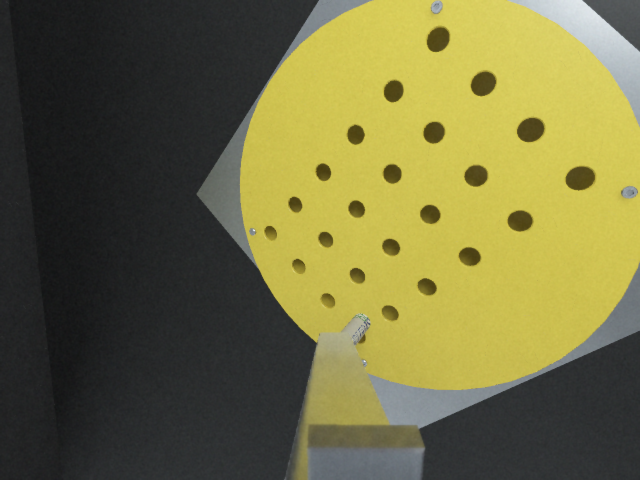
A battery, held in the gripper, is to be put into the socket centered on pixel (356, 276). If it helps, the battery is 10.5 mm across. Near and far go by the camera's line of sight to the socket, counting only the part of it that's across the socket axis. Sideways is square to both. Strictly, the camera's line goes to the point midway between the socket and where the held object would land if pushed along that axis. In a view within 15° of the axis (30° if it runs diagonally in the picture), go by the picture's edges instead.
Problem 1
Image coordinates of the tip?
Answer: (362, 321)

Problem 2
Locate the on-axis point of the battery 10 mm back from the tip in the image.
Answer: (355, 329)

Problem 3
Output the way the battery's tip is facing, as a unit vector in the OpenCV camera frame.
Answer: [0.47, -0.24, 0.85]

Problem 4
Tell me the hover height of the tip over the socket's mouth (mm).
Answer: 25.6 mm

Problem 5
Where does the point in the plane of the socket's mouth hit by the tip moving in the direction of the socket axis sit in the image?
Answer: (377, 302)

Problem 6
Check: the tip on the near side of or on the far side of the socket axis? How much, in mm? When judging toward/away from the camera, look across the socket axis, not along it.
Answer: Far side, 4.4 mm

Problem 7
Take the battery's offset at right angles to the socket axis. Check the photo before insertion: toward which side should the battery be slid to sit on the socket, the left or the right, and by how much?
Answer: The left, 20.4 mm
